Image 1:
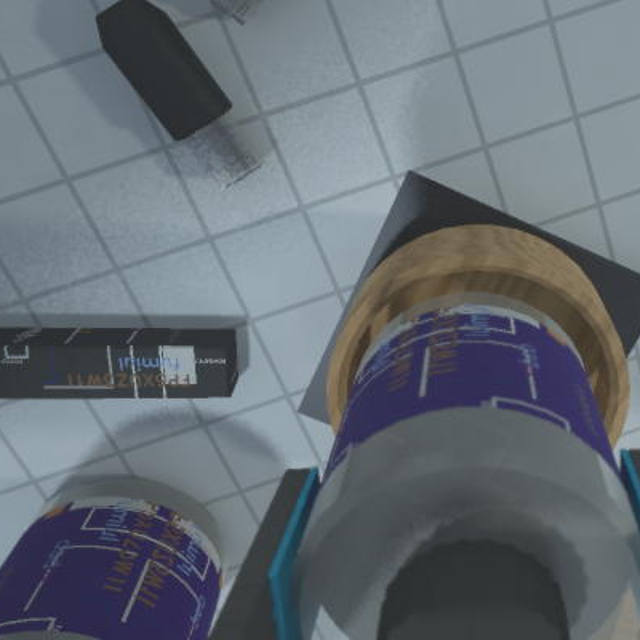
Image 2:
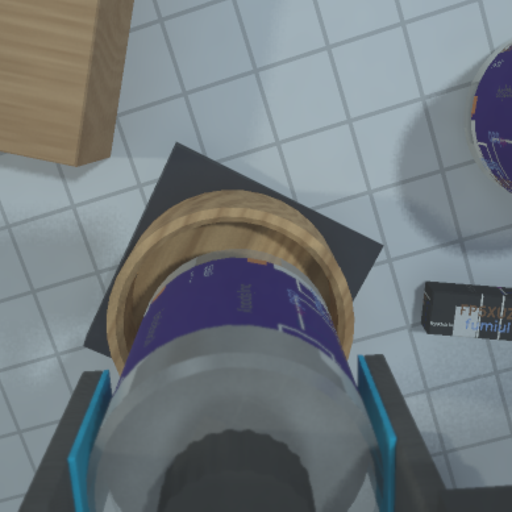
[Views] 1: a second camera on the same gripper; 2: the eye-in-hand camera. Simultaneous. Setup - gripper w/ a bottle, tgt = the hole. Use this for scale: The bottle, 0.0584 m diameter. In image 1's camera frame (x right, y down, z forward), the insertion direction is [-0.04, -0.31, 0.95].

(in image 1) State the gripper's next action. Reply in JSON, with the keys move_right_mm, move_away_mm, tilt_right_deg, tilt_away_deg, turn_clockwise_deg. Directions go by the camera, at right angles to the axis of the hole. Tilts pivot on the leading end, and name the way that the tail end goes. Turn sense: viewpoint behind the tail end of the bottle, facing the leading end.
{"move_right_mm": 1.9, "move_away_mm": 1.8, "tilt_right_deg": 0, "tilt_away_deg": 0, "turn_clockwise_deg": 0}
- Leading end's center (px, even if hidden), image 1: (472, 397)
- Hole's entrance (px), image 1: (479, 398)
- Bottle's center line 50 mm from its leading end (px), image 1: (472, 526)
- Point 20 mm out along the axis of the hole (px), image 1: (480, 440)
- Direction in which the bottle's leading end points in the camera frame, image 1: [-0.05, -0.31, 0.95]
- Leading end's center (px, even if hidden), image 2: (237, 337)
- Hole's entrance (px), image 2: (231, 328)
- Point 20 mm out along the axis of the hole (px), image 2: (230, 357)
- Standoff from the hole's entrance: 0.0029 m
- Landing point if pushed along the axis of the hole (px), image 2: (237, 333)
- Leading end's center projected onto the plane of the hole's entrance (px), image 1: (472, 392)
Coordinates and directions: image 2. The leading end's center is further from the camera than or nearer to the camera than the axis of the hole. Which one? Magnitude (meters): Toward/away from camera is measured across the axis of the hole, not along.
Further, 0.0018 m
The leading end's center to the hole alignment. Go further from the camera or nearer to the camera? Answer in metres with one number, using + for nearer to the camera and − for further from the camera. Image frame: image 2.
0.0018
